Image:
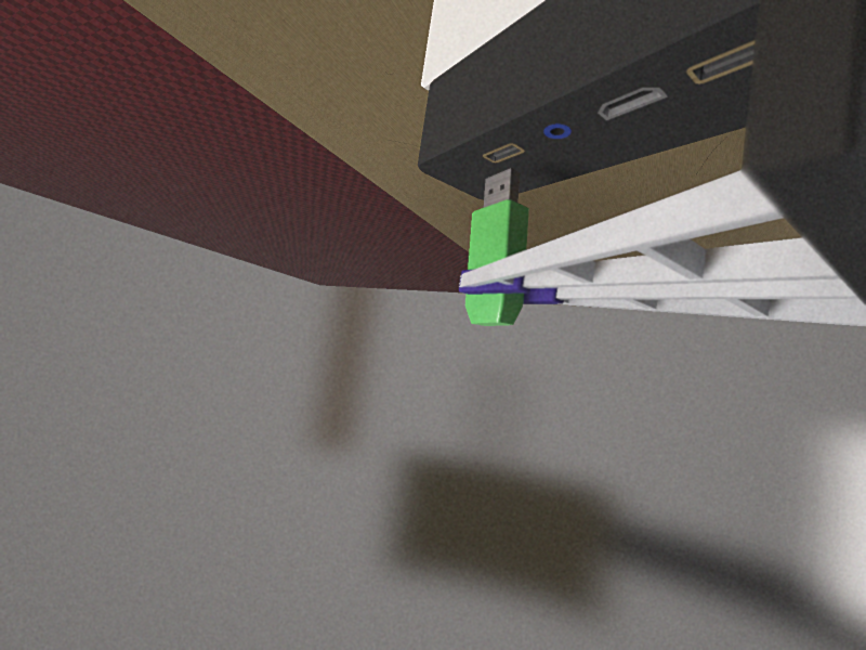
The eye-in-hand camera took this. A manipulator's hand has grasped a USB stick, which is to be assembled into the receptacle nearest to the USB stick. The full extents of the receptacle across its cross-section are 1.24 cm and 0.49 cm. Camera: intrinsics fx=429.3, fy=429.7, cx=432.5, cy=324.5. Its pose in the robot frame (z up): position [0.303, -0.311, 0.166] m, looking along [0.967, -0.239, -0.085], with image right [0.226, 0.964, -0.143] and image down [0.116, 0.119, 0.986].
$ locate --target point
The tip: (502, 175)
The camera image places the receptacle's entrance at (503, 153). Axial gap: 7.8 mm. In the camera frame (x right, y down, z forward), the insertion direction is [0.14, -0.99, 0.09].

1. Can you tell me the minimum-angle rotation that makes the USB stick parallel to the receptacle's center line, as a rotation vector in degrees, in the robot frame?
[4, 0, 0]
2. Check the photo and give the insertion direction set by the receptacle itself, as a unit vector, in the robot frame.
[0.00, 0.00, -1.00]
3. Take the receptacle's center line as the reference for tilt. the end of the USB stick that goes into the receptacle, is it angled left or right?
left
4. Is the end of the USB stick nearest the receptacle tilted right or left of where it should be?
left
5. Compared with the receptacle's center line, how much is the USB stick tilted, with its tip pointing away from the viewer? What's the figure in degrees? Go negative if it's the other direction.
0
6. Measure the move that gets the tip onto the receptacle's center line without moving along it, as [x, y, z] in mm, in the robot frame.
[0.1, -0.8, 0.0]
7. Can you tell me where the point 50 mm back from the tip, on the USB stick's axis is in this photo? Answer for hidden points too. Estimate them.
(492, 321)
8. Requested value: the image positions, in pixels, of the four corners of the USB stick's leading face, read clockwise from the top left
(485, 178), (511, 167), (520, 172), (494, 182)
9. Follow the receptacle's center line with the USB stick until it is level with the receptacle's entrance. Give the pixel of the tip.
(505, 153)
